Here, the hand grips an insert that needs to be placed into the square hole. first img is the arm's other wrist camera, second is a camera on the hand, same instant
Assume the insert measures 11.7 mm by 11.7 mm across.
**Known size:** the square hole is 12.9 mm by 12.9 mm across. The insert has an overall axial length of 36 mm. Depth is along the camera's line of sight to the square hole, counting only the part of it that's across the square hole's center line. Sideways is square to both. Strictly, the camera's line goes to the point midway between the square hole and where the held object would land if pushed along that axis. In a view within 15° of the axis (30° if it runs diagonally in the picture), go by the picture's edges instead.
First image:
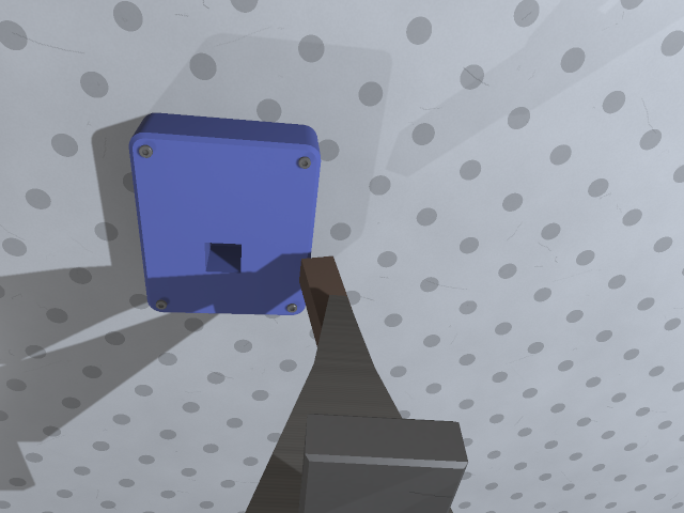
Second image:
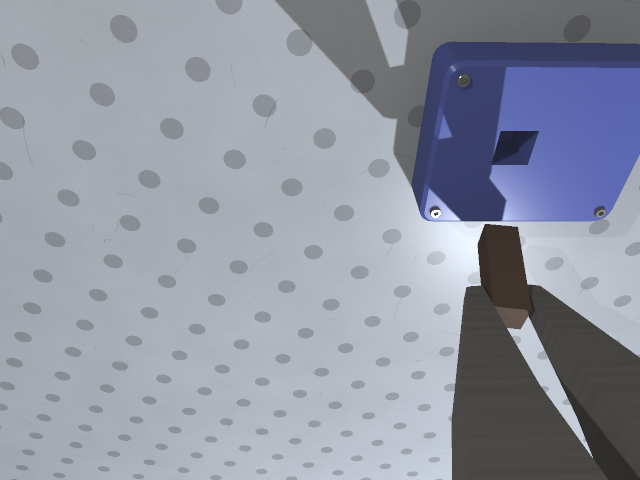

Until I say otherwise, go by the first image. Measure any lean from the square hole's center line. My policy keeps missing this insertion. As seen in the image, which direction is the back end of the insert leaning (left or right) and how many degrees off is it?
Right, 10 degrees
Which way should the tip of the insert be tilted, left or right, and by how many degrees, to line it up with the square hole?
Right, 10 degrees
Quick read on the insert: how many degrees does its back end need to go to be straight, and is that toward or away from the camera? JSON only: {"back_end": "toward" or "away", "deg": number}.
{"back_end": "toward", "deg": 10}
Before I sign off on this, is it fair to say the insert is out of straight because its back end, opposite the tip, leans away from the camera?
Yes
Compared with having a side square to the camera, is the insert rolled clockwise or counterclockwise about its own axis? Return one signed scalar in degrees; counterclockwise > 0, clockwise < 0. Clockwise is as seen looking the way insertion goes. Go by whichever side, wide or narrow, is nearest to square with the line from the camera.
-17
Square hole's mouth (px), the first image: [223, 258]
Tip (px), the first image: [315, 268]
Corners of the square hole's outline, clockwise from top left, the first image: [204, 242], [241, 244], [241, 272], [205, 271]
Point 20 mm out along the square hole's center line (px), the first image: [217, 292]
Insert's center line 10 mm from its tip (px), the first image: [322, 288]
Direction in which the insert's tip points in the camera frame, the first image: [-0.26, -0.70, 0.67]
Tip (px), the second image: [497, 235]
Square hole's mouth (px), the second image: [514, 148]
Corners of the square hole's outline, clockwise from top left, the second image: [500, 130], [539, 130], [527, 164], [491, 164]
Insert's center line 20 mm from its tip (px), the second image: [502, 278]
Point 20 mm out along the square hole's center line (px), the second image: [536, 179]
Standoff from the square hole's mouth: 5.6 mm
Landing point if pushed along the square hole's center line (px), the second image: [492, 226]
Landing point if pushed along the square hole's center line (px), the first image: [315, 259]
